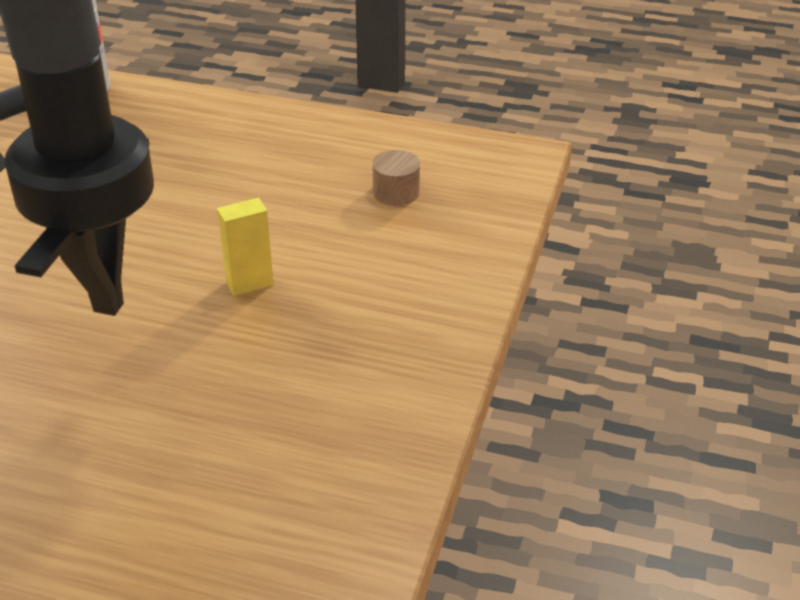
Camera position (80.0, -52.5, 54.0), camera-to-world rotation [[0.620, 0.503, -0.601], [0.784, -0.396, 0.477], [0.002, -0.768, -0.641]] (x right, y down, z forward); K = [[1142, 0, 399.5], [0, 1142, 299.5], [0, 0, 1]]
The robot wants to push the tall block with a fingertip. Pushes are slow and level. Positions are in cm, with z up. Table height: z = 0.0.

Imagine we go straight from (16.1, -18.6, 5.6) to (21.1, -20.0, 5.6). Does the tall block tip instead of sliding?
Yes
